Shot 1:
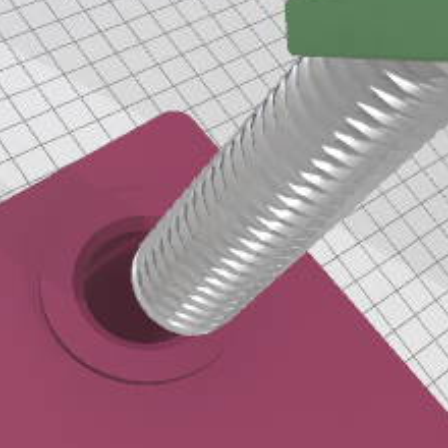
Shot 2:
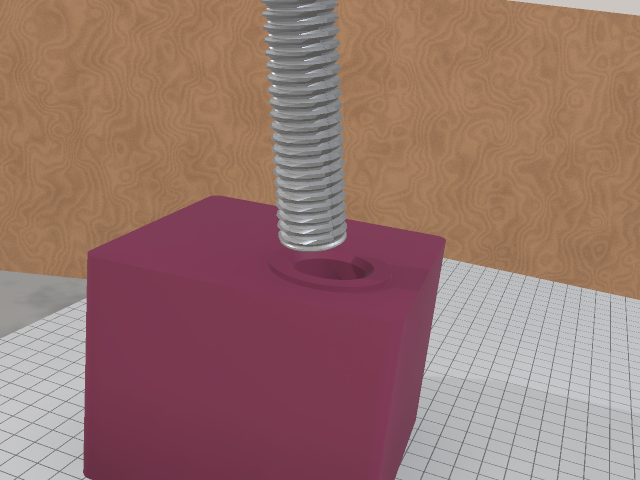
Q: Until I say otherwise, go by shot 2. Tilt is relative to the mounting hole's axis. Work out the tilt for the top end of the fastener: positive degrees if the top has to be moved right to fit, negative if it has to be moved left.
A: +9°
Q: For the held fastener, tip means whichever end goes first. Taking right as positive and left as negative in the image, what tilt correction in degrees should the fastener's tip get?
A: -9°
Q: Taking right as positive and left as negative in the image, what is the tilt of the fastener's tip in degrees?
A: 9°
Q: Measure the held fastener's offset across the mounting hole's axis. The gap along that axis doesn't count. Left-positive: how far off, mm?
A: 6 mm
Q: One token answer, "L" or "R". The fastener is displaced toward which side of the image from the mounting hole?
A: L
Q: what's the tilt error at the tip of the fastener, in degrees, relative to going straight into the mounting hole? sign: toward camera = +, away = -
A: -8°
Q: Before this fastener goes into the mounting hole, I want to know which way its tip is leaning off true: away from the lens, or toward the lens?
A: Away from the lens
